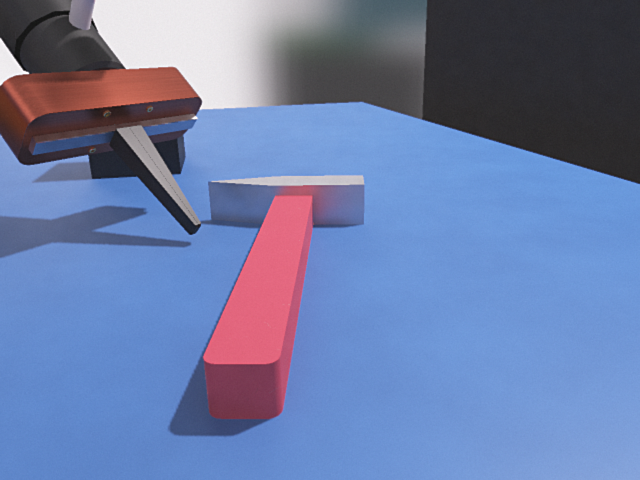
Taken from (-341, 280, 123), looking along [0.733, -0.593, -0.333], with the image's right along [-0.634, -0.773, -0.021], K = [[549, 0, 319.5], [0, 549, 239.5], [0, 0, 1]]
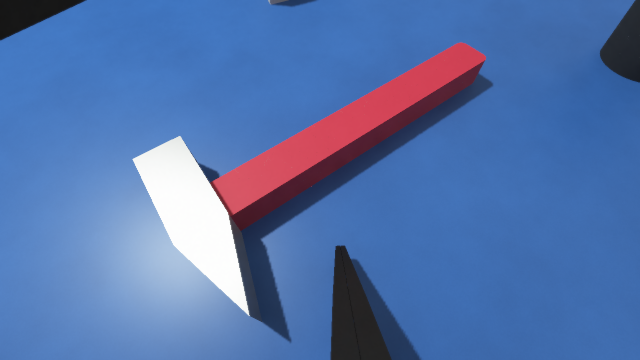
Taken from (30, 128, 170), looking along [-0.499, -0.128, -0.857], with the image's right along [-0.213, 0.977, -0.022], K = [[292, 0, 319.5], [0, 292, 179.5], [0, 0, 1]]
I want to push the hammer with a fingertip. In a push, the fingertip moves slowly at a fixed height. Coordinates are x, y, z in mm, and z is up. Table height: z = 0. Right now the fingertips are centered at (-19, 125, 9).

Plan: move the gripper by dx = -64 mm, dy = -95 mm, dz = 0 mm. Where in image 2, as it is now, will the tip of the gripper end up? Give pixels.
(223, 138)

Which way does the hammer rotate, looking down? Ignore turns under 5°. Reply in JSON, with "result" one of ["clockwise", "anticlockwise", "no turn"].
{"result": "anticlockwise"}
